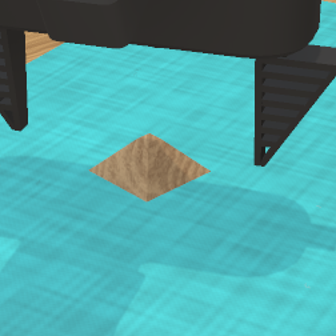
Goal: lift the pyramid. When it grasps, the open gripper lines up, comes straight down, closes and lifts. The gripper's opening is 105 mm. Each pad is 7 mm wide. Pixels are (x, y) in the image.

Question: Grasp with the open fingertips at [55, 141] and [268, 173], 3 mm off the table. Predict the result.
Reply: It slips out of the fingers as they lift.
